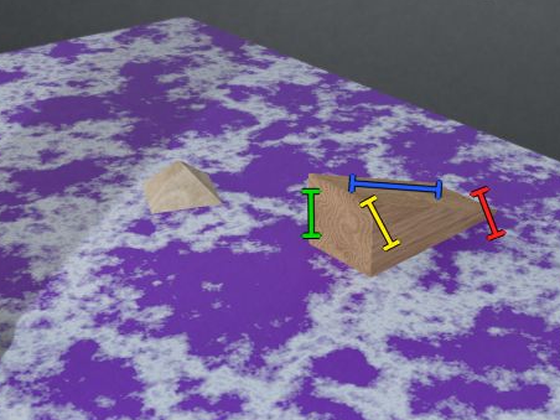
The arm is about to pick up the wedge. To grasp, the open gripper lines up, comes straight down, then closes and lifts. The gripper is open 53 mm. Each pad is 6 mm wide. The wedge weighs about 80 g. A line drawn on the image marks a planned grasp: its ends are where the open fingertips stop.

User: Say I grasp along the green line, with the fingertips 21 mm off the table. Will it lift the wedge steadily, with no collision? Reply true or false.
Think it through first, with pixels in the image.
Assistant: Open fingertips: (310, 191) and (311, 235)
Way in: clear.
The fingers overlap it by 23 mm from their tips.
They meet a corner or a slope.
That's too steep for friction to hold.
Answer: false
